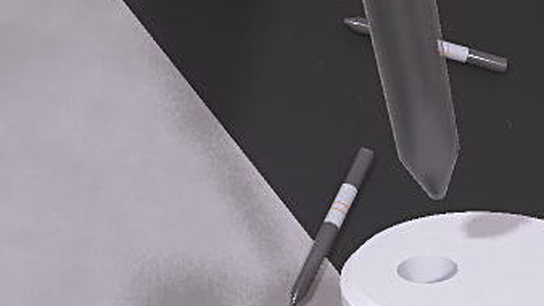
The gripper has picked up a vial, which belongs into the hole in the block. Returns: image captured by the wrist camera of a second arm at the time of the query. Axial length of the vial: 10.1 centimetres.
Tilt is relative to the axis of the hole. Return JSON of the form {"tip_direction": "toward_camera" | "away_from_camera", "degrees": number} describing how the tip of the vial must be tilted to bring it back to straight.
{"tip_direction": "toward_camera", "degrees": 16}

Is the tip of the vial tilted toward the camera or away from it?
away

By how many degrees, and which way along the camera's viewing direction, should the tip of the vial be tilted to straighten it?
16° toward the camera

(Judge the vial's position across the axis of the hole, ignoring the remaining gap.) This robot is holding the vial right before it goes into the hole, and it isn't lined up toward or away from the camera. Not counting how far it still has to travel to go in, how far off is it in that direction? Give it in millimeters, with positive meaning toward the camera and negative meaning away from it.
-3.6 mm

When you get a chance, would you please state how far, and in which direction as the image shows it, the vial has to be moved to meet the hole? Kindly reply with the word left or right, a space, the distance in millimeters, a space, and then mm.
left 1.9 mm

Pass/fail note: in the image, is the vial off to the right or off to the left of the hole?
Off to the right

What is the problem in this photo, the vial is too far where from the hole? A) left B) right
B

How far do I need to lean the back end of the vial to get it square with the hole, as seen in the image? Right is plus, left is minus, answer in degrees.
8°

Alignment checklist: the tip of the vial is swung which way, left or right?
right

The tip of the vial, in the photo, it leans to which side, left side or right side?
right
